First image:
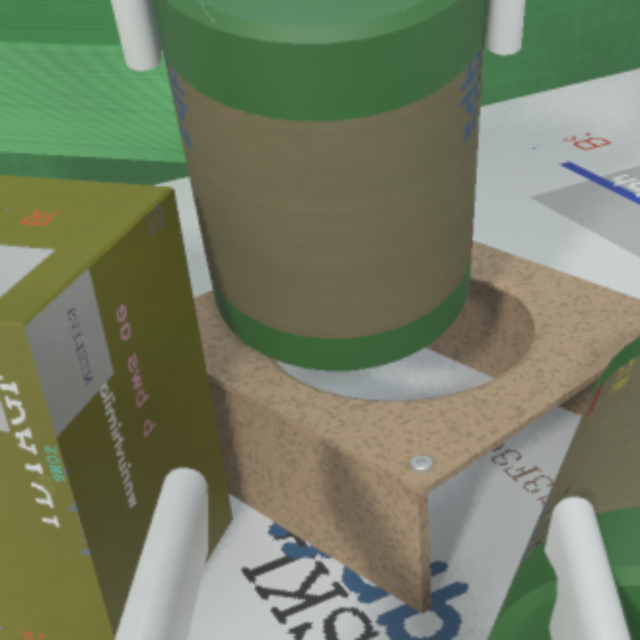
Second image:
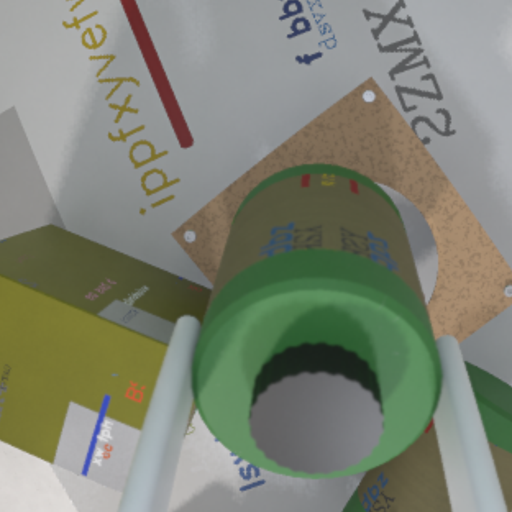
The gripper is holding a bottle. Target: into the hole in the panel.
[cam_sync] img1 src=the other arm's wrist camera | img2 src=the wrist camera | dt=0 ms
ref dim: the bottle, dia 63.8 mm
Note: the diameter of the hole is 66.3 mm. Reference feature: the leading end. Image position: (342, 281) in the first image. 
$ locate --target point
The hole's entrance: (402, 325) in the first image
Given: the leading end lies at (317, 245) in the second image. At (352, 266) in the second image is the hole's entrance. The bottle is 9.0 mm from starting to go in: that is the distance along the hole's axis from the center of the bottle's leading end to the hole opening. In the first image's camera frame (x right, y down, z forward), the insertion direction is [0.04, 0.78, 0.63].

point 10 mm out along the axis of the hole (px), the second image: (354, 271)
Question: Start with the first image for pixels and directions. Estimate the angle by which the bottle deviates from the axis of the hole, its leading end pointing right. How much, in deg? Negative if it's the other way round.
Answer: -1
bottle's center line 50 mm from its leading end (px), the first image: (329, 106)
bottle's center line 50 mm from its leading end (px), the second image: (317, 317)
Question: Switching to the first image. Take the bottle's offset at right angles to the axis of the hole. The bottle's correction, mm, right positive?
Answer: 14.1 mm
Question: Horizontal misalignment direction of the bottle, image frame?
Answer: left
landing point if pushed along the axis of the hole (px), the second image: (317, 242)
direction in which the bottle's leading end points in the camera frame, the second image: [-0.02, -0.56, 0.83]
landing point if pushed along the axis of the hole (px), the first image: (345, 313)
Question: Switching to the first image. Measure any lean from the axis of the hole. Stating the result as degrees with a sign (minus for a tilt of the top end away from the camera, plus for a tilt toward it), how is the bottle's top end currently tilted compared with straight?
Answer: +17°
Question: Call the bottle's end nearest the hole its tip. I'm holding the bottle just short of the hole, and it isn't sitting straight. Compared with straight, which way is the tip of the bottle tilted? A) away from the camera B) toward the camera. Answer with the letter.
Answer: A
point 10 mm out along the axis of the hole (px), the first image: (400, 289)
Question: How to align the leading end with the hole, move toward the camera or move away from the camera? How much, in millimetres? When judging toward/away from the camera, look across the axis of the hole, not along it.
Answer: toward, 8.2 mm
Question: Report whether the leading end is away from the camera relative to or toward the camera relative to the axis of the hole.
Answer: away
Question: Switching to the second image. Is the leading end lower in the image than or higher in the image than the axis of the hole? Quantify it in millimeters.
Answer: higher, 9.6 mm
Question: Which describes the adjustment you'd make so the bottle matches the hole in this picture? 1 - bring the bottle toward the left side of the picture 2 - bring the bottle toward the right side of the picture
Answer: 2
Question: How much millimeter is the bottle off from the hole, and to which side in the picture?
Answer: 13.2 mm to the left
